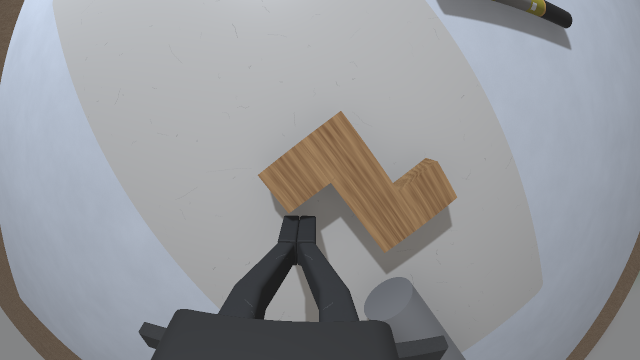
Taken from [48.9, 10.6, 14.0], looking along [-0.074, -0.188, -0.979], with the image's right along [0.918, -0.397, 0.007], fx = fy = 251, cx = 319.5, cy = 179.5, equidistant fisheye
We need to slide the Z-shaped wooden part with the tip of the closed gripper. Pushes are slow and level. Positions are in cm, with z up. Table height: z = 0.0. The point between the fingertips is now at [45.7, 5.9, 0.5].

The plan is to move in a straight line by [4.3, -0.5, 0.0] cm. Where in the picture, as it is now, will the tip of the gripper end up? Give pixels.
[372, 206]

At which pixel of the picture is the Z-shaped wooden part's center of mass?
[363, 183]

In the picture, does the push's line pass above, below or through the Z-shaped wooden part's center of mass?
Below it

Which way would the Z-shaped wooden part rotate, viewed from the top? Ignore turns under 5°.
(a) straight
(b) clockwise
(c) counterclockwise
c
